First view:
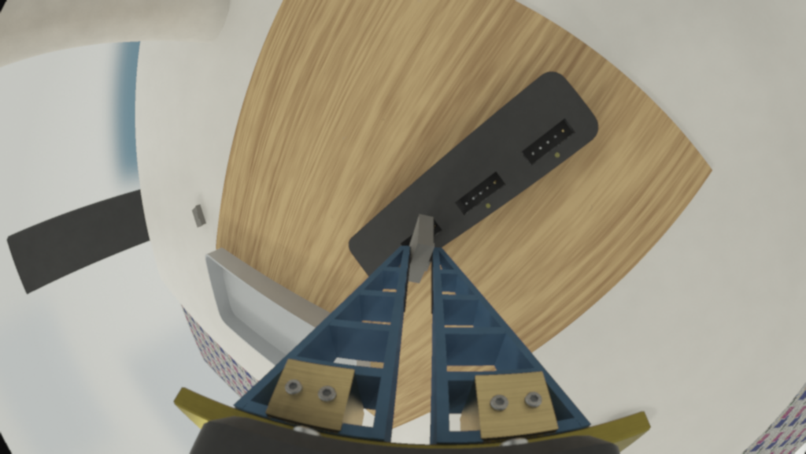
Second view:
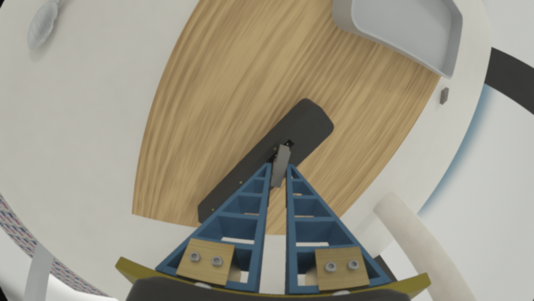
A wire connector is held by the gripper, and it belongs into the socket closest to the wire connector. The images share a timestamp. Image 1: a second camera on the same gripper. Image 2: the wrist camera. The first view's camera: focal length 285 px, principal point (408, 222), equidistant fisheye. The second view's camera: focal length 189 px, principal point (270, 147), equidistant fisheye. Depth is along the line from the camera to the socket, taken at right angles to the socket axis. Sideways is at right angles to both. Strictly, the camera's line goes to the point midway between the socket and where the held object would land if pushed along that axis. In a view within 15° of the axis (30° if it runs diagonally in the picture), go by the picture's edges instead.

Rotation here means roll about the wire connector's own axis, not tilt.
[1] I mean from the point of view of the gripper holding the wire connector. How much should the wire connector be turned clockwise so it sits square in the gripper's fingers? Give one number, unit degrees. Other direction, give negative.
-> -12

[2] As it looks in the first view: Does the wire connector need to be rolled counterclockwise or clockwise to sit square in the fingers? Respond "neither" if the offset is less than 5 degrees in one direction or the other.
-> counterclockwise

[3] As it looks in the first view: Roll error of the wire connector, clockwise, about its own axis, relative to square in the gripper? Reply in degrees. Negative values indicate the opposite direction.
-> 12

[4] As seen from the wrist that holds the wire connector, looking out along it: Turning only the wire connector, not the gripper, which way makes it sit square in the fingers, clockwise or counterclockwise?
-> counterclockwise
